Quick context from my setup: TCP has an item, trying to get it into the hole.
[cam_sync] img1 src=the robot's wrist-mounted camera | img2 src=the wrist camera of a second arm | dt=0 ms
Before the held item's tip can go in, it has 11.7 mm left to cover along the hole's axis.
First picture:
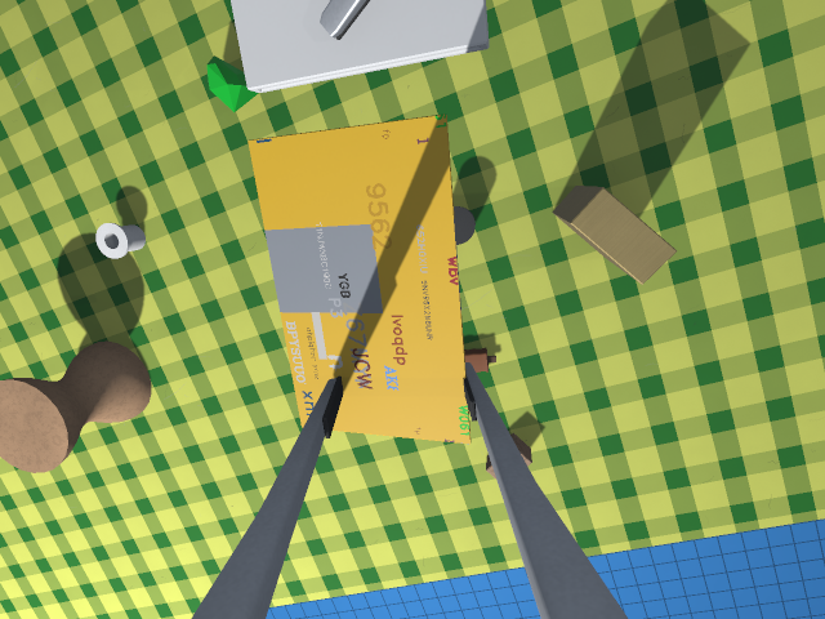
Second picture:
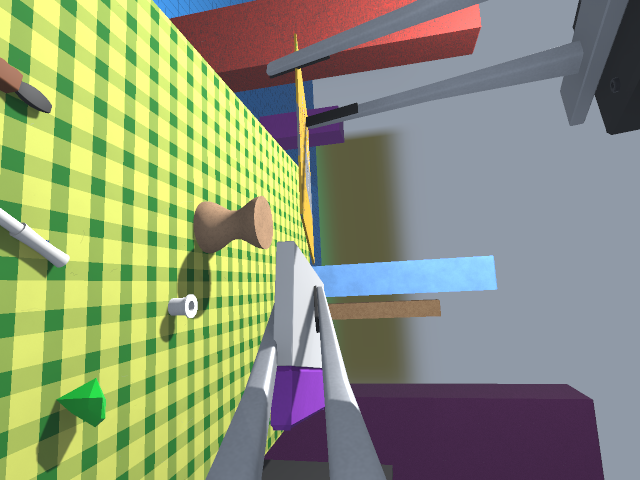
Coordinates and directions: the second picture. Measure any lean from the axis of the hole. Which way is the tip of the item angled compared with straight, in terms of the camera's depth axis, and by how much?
Toward the camera, 2.6°
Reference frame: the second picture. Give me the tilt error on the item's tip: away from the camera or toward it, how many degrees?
Toward the camera, 2.6°
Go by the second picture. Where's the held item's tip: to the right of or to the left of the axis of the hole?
Right
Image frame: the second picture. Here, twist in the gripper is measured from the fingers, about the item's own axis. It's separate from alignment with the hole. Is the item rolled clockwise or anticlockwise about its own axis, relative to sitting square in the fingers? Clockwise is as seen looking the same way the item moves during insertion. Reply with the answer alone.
Anticlockwise
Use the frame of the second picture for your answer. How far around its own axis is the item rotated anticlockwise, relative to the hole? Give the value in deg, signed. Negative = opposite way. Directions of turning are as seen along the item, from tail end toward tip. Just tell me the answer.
5.8
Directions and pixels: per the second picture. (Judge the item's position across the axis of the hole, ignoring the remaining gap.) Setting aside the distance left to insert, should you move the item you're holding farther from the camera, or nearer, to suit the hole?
Nearer
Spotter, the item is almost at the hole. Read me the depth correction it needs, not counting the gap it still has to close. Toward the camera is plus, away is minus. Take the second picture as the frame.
+7.8 mm
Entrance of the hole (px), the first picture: (363, 70)
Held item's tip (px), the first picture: (340, 127)
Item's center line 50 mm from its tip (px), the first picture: (366, 320)
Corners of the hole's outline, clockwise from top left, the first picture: (263, 89), (473, 48), (474, 49), (266, 90)
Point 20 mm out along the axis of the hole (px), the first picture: (375, 158)
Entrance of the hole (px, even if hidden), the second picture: (304, 266)
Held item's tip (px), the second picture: (308, 243)
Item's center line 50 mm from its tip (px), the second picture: (304, 141)
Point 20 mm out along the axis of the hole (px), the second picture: (305, 217)
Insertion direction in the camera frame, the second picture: [0.01, 0.94, -0.35]
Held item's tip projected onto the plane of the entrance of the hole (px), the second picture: (308, 272)
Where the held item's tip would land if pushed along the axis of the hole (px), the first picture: (332, 76)
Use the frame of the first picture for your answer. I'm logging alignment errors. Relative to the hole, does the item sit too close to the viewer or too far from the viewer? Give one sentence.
It sits too far from the viewer.
